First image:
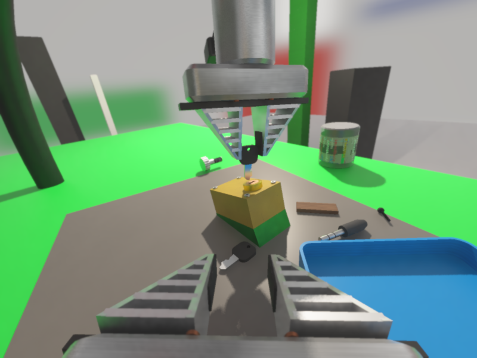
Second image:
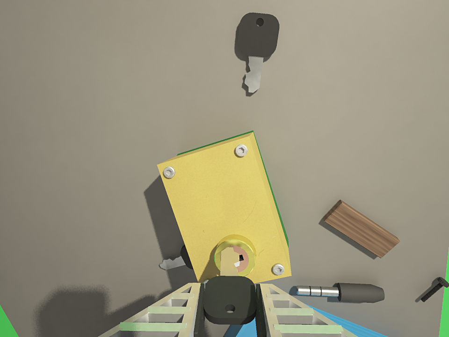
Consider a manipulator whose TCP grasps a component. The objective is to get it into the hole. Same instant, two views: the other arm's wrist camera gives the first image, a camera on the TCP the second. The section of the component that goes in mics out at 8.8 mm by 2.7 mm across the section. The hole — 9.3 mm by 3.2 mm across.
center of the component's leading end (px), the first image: (248, 179)
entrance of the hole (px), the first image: (252, 182)
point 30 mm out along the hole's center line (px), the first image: (246, 156)
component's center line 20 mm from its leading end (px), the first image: (248, 163)
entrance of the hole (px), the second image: (234, 259)
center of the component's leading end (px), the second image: (230, 249)
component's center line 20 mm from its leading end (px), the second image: (230, 279)
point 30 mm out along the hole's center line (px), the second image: (225, 293)
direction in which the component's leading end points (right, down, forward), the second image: [0.02, -0.43, 0.90]
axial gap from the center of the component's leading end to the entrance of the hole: 2.3 mm
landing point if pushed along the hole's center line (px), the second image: (230, 247)
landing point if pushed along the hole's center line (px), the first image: (248, 181)

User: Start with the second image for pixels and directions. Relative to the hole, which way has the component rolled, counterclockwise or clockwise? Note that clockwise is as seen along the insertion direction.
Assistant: clockwise

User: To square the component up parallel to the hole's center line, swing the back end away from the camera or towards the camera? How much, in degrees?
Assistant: 13° towards

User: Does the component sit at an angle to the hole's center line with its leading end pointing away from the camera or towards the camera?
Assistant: towards

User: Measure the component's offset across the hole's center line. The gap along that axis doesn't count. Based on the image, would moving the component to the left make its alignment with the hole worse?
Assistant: Yes

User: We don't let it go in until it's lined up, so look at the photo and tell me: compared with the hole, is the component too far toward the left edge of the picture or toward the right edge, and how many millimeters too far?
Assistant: Toward the left edge, 3.3 mm

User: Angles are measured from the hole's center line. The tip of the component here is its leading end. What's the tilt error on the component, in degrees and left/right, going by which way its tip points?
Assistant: 11° left

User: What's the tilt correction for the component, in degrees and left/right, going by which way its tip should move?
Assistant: 11° right

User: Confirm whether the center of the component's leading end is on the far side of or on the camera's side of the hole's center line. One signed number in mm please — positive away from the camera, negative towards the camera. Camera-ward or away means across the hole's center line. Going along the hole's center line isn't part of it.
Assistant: -5.7

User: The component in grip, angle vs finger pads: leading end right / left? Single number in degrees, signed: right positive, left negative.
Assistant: 0

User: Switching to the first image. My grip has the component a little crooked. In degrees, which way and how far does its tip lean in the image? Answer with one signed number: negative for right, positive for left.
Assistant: 12°

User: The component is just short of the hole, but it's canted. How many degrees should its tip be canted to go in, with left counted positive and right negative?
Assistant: -12°
